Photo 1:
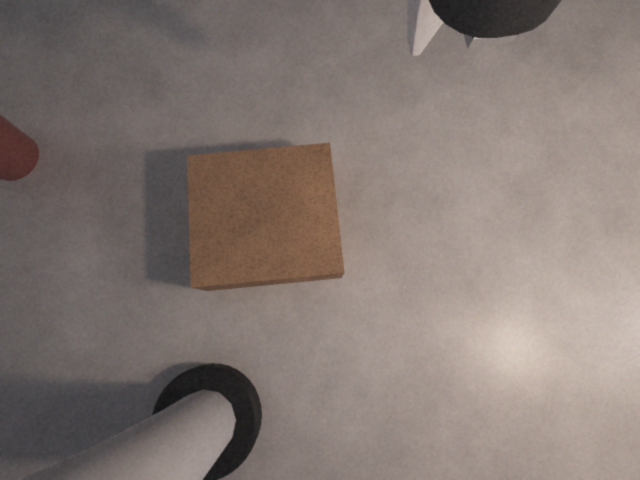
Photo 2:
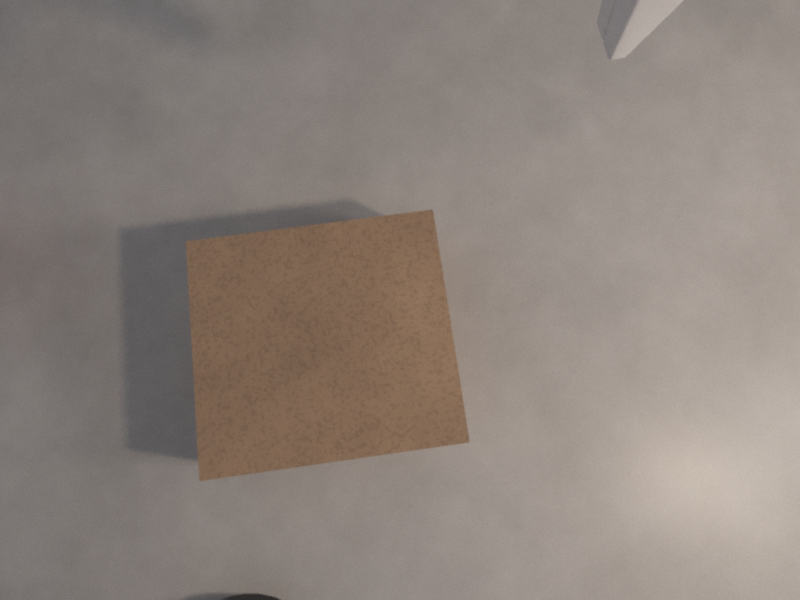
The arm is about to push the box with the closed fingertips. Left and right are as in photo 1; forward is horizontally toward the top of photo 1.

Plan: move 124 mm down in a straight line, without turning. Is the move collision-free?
Yes
